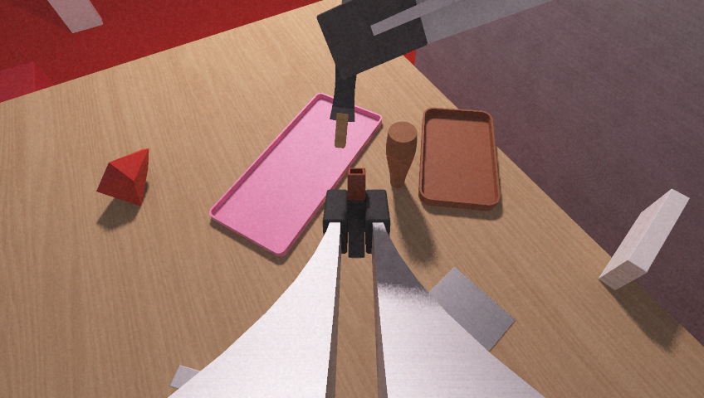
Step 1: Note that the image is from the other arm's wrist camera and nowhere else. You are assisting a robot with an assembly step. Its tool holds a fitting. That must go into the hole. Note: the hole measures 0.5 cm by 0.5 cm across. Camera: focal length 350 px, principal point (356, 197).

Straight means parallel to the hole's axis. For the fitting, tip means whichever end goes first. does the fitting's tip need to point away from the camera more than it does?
yes

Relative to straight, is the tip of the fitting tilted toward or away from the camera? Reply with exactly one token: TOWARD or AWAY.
TOWARD

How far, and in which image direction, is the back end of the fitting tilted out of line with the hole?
6° to the right

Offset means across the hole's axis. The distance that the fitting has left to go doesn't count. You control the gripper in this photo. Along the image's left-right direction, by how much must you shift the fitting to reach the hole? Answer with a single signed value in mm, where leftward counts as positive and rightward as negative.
-6.5 mm

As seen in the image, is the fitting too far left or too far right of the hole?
Too far left

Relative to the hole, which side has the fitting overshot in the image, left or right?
Left
